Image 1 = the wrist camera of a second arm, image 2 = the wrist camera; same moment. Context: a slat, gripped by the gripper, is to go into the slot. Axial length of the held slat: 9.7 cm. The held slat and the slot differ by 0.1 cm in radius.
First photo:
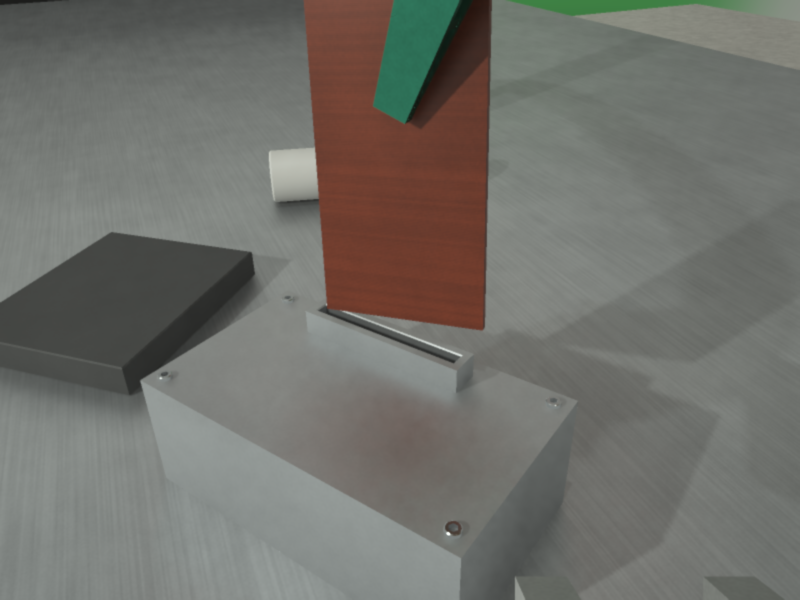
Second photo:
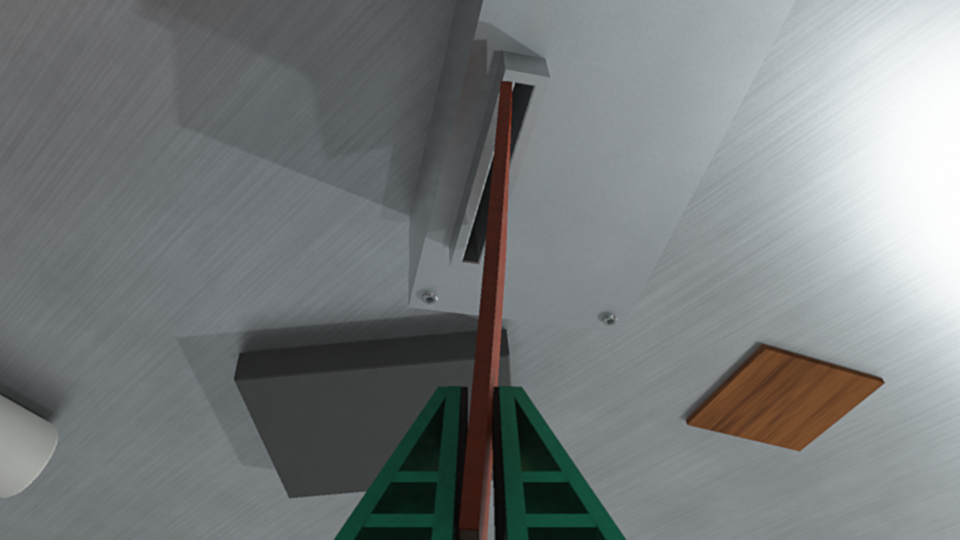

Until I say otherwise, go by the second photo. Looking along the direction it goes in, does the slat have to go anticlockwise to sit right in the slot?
No
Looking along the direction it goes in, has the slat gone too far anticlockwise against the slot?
Yes
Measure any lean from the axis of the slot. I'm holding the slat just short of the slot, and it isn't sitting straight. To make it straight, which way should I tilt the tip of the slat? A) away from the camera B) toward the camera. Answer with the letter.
A
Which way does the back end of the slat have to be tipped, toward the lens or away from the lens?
Toward the lens
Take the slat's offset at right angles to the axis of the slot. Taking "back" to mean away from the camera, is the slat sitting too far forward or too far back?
too far forward
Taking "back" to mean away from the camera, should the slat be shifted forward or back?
back
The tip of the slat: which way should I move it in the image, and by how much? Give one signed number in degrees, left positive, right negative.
7.9°
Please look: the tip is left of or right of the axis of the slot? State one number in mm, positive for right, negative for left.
2
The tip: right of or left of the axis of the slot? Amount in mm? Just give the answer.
Right, 2 mm
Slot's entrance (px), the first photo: [385, 331]
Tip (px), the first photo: [402, 317]
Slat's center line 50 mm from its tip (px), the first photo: [398, 159]
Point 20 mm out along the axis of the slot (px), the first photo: [383, 278]
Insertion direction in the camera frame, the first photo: [0.02, 0.86, 0.52]
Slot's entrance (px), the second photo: [494, 182]
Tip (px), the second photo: [503, 177]
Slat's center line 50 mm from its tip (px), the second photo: [490, 350]
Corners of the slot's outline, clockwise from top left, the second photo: [515, 83], [534, 86], [478, 263], [462, 261]
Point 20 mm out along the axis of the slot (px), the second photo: [501, 235]
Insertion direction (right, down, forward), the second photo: [-0.06, -0.69, 0.72]
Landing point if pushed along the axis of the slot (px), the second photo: [501, 159]
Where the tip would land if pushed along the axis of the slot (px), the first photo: [403, 337]
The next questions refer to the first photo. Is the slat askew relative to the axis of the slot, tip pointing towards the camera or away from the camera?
Towards
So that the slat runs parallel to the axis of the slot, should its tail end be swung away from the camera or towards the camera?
Towards
